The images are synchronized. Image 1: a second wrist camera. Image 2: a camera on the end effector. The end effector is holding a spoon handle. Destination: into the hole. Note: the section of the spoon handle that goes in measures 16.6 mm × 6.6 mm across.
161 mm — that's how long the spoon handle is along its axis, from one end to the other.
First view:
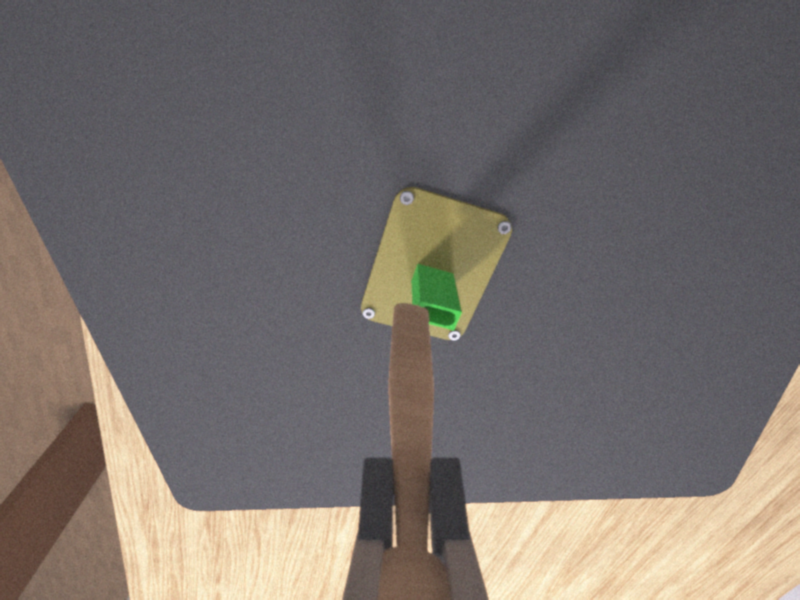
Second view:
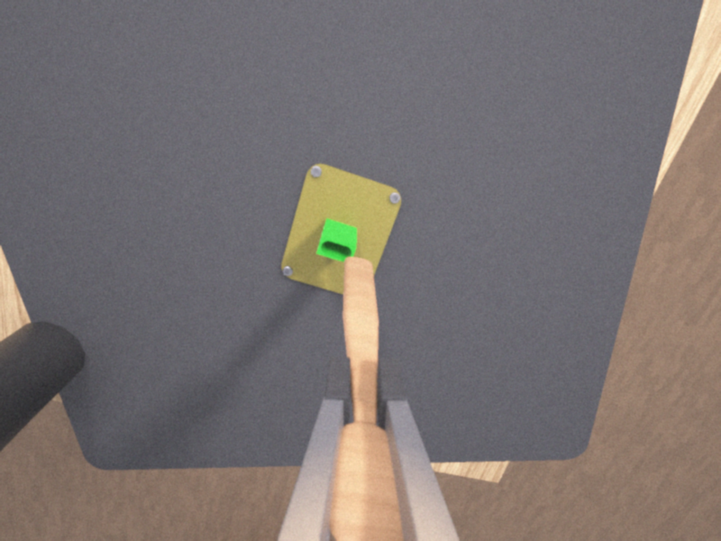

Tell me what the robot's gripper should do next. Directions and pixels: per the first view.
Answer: Swing the spoon handle's back end 5° away from the camera, pivoting on its leading end. Twist it 4° clockwise, as seen from its back end. Shift the spoon handle 12.3 mm right and 7.1 mm away from the camera. Then slide it straight in.
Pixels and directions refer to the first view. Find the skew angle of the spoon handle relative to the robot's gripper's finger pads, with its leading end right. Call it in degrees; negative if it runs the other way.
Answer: +1
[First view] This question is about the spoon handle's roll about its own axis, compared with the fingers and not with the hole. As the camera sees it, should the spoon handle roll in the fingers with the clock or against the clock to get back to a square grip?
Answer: against the clock
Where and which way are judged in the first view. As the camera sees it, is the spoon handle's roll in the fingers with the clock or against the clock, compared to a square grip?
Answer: with the clock
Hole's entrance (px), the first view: x=437, y=316
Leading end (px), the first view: x=410, y=307
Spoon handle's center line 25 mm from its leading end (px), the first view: x=411, y=335
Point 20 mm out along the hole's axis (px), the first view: x=440, y=341
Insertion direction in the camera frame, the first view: [0.00, -0.53, 0.85]
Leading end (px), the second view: x=358, y=260
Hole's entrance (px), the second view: x=336, y=250
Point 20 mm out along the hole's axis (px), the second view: x=334, y=263
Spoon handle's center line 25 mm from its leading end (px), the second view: x=359, y=281
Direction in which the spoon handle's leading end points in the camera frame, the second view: [-0.02, -0.47, 0.88]
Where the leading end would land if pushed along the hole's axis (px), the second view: x=358, y=260
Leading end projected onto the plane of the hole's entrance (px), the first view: x=410, y=306
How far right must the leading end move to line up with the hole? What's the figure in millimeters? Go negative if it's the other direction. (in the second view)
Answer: -13.3
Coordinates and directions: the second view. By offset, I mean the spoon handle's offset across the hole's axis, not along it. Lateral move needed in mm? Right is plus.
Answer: -13.3 mm
